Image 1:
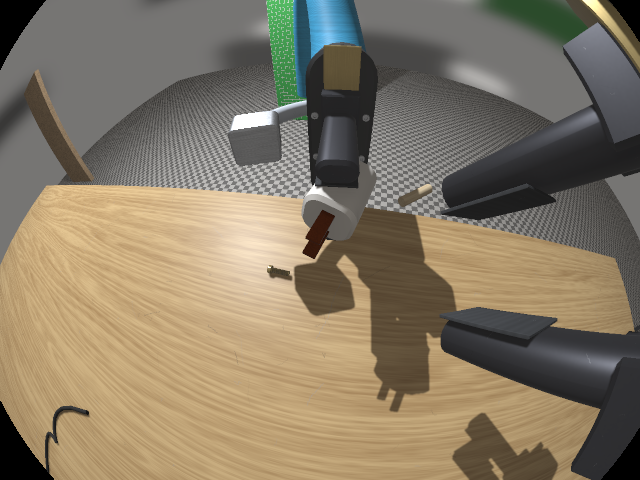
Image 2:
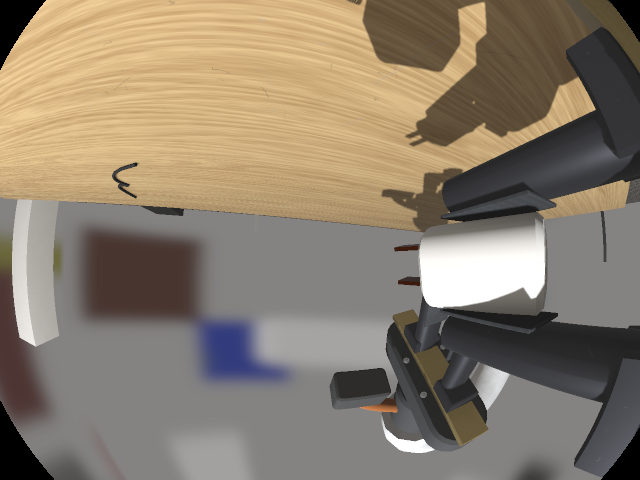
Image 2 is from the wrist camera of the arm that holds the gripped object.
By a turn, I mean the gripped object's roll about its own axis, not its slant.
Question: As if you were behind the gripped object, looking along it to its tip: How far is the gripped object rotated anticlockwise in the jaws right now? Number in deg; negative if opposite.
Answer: 12
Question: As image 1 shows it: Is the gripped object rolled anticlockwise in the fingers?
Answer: no
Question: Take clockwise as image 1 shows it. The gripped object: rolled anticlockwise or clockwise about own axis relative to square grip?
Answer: clockwise
